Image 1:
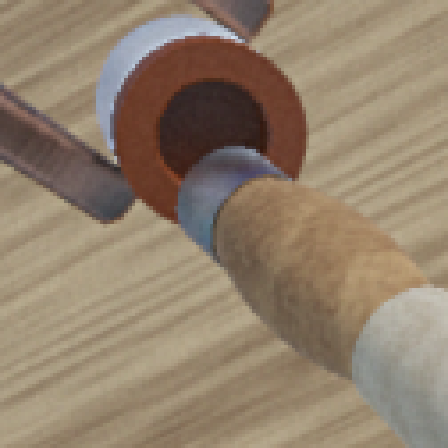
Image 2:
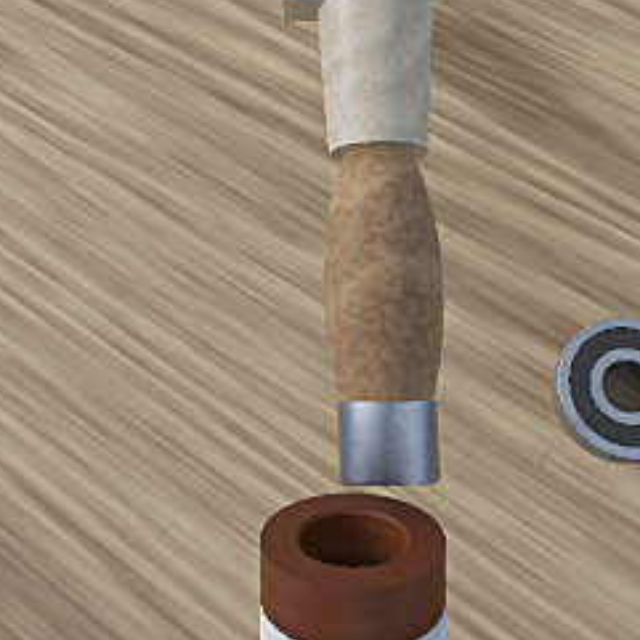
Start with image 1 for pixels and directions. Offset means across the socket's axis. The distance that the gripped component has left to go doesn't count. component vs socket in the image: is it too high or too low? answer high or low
low
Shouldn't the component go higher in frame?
Yes
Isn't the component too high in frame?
No
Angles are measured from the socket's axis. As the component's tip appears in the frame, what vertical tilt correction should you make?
Tip tilted down
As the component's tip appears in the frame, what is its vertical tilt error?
Tip tilted up
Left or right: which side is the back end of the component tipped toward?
Right
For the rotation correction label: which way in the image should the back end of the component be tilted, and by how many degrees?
Left, 17.6°
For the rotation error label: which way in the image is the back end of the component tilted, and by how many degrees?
Right, 17.6°
